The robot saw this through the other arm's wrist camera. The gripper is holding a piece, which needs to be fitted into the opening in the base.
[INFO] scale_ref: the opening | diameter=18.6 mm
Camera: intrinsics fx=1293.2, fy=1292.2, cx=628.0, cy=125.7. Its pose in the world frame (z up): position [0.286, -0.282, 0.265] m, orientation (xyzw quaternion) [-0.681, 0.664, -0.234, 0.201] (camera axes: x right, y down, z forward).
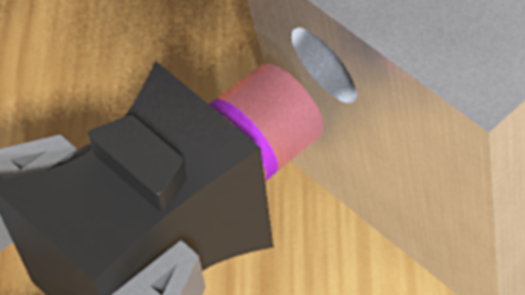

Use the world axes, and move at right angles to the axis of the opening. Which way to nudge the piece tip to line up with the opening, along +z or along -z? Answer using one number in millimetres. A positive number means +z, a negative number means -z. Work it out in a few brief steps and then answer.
Move down in the image ≈ -1.4 mm, along [-0.52, -0.64, -0.56]
Move farther from the camera ≈ 1.0 mm, along [0.35, 0.44, -0.83]
z: -1.4 × -0.56 + 1.0 × -0.83 = 0.0 mm
Answer: 0.0
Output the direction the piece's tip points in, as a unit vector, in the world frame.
[0.79, -0.61, -0.04]
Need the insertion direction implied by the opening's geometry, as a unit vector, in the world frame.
[0.78, -0.63, 0.00]
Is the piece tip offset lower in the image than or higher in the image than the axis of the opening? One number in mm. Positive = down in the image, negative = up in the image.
1.4
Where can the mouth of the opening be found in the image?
(324, 66)
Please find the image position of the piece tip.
(292, 99)
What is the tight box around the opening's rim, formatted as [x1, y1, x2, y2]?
[291, 28, 356, 102]
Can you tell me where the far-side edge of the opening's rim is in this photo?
(311, 75)
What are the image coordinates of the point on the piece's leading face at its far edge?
(279, 109)
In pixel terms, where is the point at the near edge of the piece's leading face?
(305, 89)
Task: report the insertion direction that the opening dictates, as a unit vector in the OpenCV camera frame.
[0.63, -0.61, 0.48]
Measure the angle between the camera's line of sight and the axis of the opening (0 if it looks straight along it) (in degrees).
70
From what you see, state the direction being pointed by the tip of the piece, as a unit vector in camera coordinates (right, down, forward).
[0.61, -0.59, 0.52]
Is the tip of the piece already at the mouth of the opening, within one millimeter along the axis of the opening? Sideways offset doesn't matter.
No
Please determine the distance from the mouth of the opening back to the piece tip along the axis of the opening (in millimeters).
9.9
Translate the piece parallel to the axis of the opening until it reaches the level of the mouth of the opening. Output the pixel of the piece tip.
(329, 70)
